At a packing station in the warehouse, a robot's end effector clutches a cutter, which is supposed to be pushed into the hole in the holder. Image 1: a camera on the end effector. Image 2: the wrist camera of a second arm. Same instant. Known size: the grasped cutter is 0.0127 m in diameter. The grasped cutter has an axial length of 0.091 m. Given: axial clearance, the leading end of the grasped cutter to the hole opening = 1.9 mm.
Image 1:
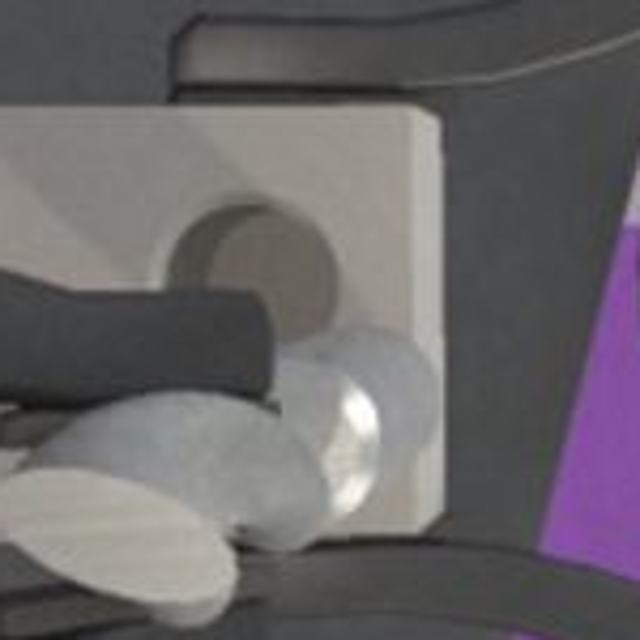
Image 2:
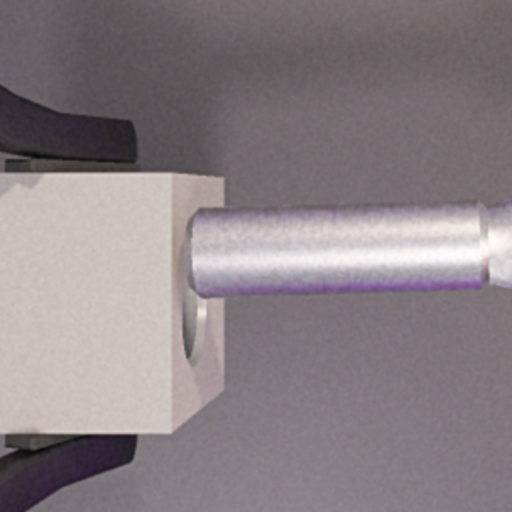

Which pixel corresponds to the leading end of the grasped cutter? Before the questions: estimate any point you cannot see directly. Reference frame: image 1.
(365, 400)

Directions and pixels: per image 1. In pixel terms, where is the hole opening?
(243, 285)

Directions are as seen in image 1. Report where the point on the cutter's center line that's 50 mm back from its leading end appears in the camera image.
(257, 459)

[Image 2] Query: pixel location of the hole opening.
(194, 314)

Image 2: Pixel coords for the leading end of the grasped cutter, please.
(192, 253)

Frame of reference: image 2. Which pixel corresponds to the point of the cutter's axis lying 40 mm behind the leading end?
(481, 244)

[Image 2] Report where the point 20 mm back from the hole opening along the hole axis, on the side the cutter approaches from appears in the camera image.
(330, 314)

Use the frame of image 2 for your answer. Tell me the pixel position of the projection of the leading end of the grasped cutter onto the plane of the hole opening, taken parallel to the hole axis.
(178, 253)

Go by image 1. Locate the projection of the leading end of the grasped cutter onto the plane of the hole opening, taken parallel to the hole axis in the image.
(368, 399)

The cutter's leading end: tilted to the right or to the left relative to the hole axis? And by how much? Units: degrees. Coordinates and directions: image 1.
right, 1°

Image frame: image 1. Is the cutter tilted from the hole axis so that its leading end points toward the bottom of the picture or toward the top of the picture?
up

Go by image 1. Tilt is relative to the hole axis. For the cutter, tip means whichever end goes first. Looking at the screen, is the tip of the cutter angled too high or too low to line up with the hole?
Too high

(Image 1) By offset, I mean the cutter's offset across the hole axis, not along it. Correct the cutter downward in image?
No

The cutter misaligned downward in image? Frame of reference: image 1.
Yes
